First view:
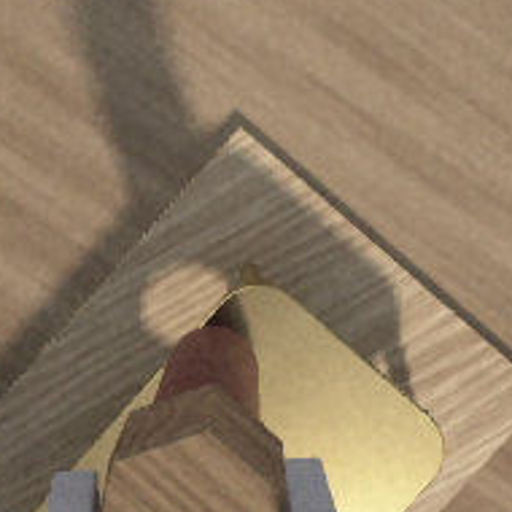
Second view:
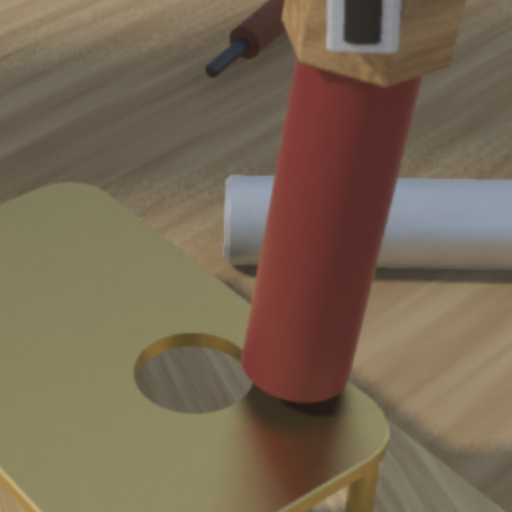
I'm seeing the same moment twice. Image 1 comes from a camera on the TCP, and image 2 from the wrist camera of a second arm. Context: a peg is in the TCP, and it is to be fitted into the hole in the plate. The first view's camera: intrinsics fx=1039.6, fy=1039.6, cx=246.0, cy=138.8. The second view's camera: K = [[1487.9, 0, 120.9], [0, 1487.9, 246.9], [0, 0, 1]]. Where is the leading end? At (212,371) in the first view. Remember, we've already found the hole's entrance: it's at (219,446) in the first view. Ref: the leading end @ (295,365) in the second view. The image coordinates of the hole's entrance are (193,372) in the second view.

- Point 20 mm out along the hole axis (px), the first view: (221,488)
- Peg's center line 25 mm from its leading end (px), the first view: (207,402)
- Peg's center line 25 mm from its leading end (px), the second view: (320,248)
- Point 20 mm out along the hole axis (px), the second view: (195,283)
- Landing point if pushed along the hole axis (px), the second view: (294,379)
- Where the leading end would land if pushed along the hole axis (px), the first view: (212,366)

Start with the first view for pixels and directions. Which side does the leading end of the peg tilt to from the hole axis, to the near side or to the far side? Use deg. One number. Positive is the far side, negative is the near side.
6

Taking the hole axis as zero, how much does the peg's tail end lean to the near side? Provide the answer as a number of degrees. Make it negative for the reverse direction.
6

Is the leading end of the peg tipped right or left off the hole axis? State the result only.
Right

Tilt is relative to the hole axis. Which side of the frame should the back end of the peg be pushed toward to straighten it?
Right

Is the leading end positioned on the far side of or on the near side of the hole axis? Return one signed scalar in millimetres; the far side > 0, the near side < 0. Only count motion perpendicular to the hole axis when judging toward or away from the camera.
-17.6
